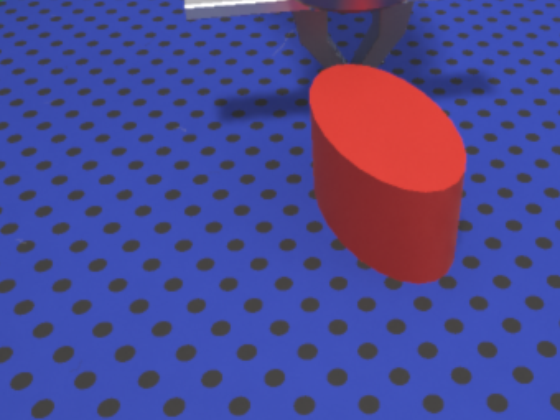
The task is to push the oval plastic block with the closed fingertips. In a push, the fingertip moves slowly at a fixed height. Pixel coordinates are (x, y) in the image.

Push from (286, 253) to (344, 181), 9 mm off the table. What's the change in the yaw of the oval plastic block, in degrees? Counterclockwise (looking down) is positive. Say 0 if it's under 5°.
-16
